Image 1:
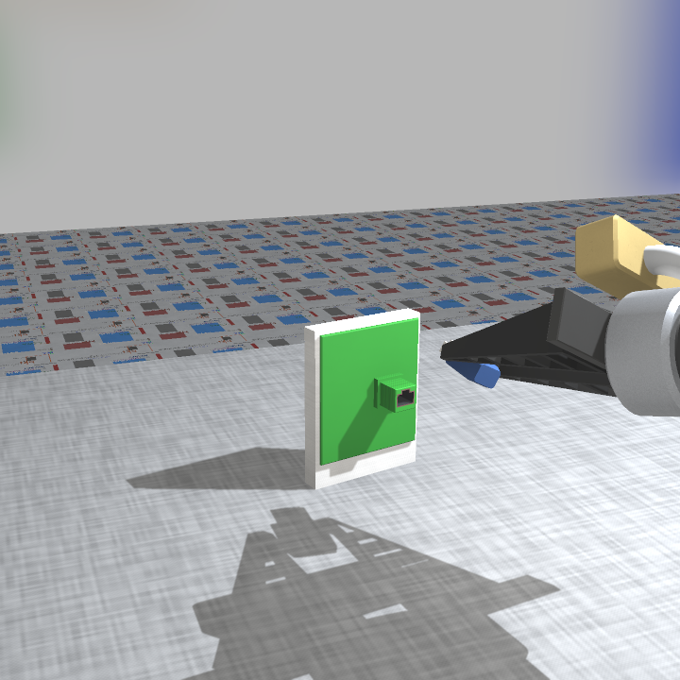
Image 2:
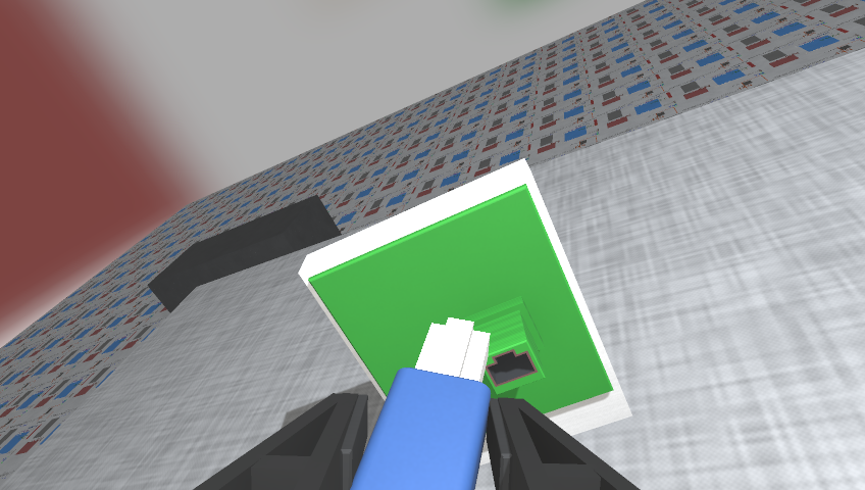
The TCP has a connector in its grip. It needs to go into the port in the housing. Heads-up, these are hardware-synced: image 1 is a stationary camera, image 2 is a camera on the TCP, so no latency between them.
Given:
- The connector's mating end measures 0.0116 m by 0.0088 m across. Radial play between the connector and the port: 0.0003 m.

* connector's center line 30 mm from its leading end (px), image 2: (420, 472)
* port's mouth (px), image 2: (511, 369)

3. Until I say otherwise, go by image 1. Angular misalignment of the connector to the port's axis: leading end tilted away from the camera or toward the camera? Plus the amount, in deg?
away, 13.1°

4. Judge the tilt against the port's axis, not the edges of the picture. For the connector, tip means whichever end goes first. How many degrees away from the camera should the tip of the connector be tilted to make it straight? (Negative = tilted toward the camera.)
-13.1°

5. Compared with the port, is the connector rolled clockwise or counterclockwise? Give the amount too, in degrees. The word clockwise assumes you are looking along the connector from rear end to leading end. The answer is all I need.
clockwise, 27.2°

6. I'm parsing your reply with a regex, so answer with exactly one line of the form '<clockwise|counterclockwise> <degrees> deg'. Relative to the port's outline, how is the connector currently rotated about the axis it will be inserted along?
clockwise 27.2 deg
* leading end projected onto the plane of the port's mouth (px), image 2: (455, 252)
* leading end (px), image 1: (449, 349)
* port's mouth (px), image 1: (405, 399)
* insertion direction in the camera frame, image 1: [-0.55, -0.25, 0.80]
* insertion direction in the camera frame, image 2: [0.01, -0.44, 0.90]
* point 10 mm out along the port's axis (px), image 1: (415, 403)
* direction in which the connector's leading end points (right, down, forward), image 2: [0.24, -0.54, 0.81]
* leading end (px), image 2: (460, 339)
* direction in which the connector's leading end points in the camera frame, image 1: [-0.31, -0.29, 0.90]

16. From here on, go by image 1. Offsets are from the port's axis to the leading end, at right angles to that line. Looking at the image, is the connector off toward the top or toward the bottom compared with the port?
It's off toward the top of the image.

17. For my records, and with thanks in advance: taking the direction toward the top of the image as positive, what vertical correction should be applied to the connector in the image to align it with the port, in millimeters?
-37.6 mm
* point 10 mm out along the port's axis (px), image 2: (515, 392)
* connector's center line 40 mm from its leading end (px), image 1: (480, 371)
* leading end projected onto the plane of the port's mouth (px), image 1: (409, 333)

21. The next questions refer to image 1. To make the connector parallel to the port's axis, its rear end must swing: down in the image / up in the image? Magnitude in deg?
up, 7.7°

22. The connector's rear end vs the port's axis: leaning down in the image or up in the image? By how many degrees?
down, 7.7°

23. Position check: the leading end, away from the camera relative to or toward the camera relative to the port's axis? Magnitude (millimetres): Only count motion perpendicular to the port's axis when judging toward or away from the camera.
toward, 19.3 mm

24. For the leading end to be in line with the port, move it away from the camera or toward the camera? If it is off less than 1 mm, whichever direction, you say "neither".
away
